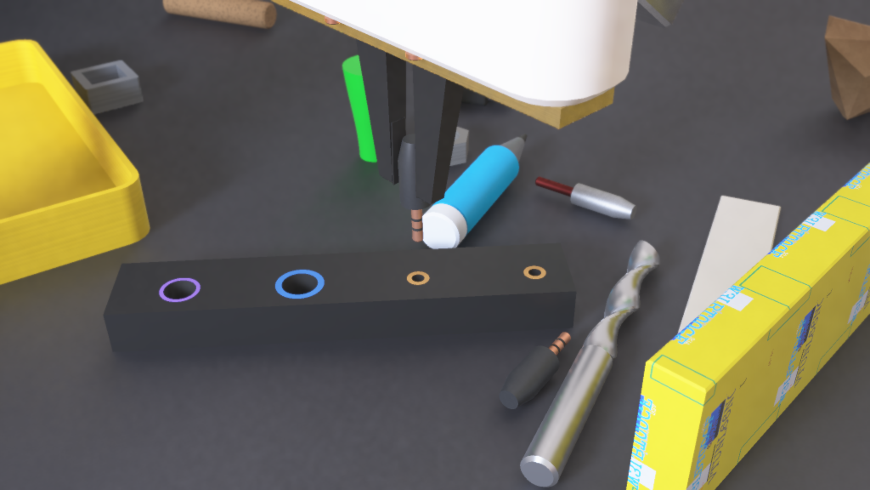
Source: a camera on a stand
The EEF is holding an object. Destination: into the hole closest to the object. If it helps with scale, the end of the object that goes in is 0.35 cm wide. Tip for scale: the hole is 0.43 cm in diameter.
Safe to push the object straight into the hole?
Yes. It's lined up and straight, so push it straight in.
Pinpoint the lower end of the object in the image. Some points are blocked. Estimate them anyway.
(418, 239)
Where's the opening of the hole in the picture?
(418, 278)
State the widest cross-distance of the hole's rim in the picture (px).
13 px
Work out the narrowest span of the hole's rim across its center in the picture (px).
8 px
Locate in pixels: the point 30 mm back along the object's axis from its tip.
(414, 156)
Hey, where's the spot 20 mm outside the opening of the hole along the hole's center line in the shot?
(416, 227)
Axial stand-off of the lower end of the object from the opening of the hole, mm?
15.1 mm
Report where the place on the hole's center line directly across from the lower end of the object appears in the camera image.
(417, 239)
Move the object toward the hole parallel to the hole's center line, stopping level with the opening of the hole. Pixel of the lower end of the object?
(419, 278)
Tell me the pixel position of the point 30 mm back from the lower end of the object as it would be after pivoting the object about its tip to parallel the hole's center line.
(416, 157)
